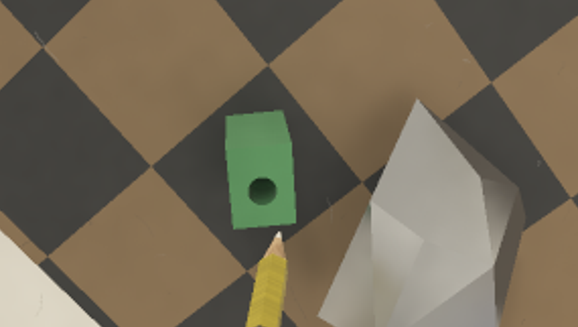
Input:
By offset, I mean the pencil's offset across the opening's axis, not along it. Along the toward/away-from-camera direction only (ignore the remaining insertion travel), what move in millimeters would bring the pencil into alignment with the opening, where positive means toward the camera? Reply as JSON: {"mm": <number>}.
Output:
{"mm": 1}
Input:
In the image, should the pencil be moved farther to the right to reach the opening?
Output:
No
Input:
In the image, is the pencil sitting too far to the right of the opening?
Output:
Yes
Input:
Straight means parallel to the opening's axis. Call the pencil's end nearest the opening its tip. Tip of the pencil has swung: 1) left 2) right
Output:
2
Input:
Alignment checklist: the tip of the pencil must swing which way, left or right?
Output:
left
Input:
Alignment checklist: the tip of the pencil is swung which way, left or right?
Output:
right
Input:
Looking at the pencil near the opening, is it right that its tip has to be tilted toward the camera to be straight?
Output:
No
